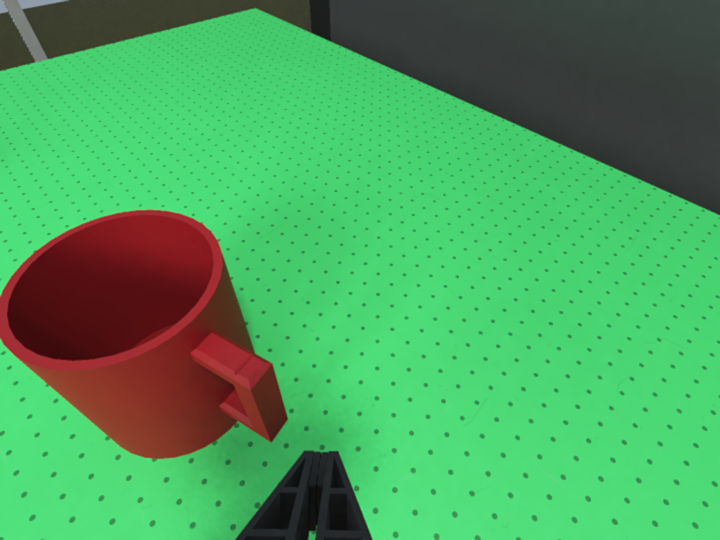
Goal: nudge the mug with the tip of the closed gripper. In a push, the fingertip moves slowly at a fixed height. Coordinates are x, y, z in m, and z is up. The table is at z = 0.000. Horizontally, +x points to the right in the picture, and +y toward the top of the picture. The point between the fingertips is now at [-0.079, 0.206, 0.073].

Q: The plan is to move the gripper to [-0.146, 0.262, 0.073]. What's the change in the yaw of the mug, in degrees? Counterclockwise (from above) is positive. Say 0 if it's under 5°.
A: 0

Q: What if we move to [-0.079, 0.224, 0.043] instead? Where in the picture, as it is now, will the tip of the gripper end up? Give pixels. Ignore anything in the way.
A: [328, 446]

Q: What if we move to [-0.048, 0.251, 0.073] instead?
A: [413, 341]

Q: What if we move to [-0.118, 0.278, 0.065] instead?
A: [241, 295]
